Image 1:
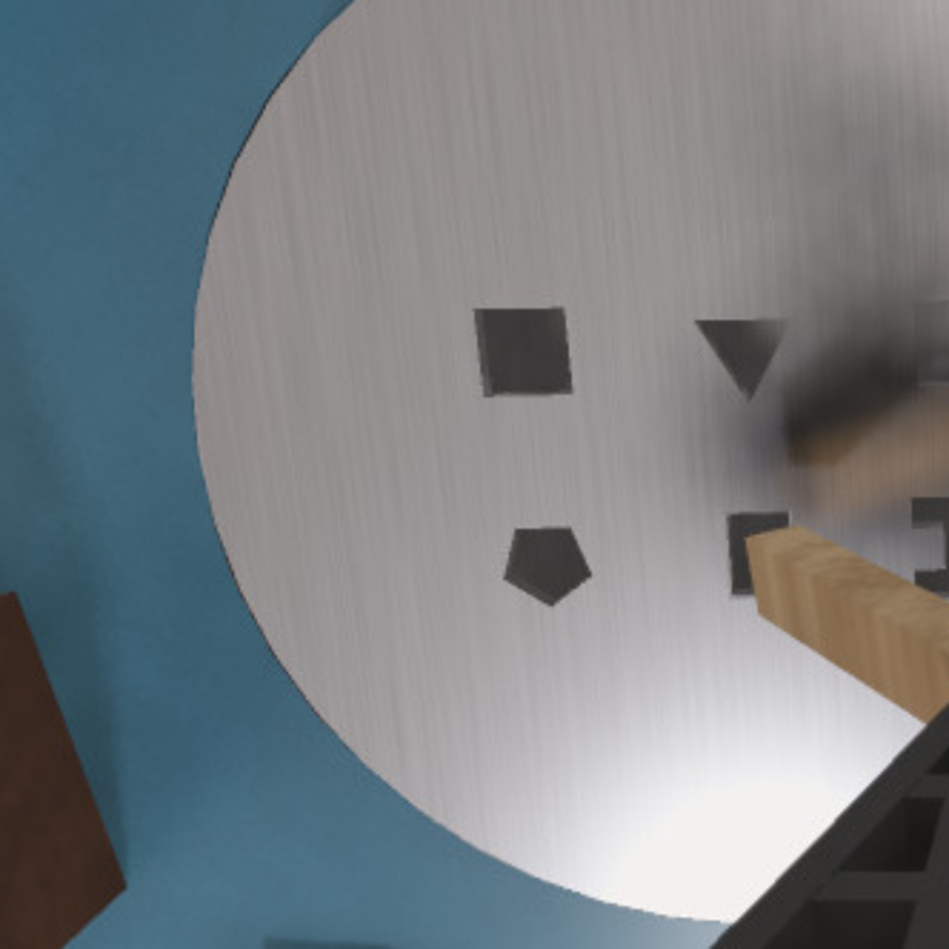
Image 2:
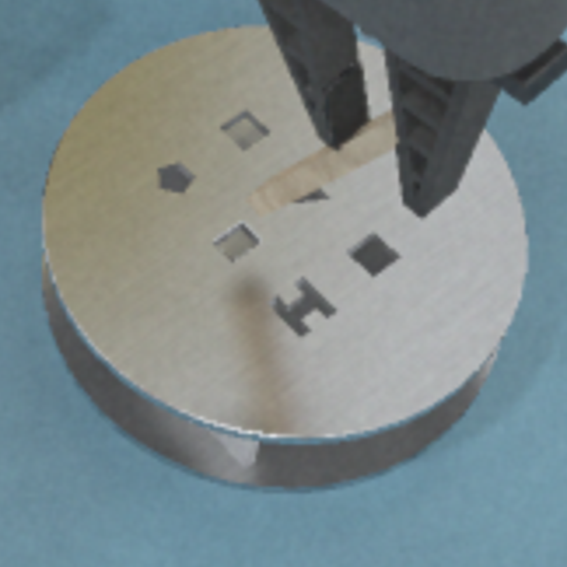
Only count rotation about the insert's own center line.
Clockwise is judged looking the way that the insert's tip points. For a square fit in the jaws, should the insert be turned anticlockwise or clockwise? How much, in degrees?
clockwise, 5 degrees
